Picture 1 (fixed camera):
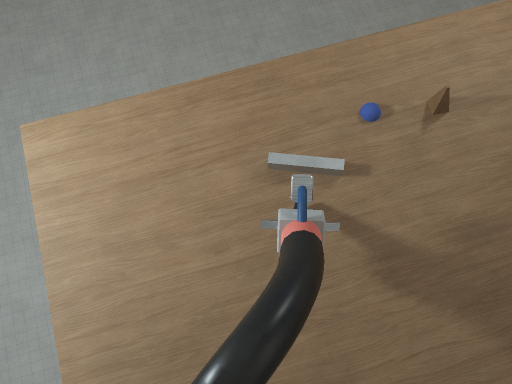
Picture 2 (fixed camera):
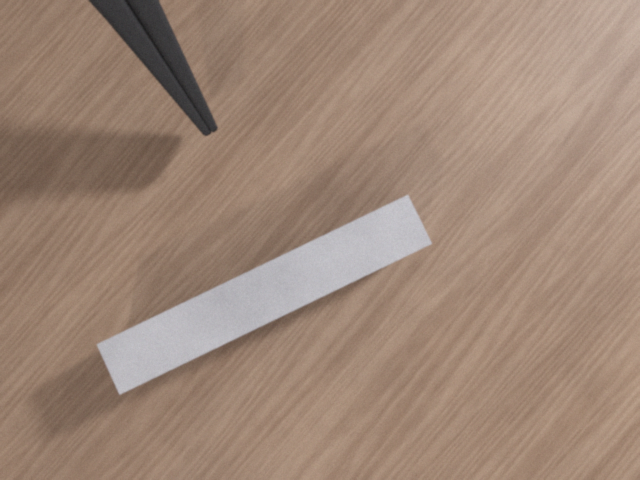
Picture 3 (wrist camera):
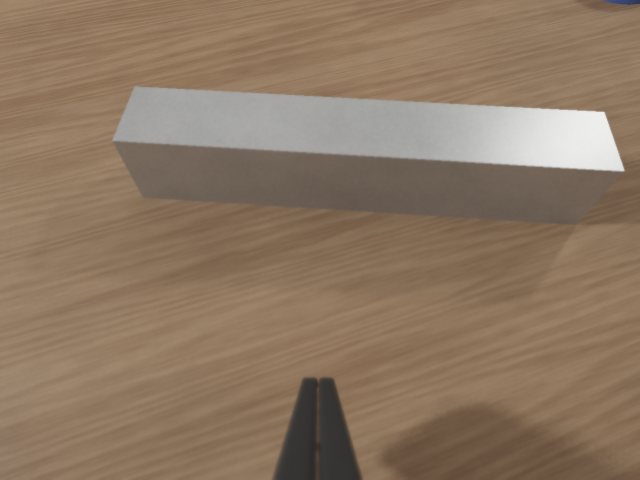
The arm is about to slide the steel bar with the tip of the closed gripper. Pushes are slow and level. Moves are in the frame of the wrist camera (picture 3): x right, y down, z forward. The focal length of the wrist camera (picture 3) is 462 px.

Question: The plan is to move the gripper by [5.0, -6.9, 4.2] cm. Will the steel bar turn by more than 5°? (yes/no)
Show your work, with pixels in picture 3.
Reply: The push goes from [318, 412] to [483, 131].
In picture 3, it goes mostly up.
The center of mass is at [360, 157]. Projected to the push's height, it's at [361, 153].
The push's line passes right of the center of mass.
Pushing up, right of the center of mass, turns it counterclockwise.
Answer: yes
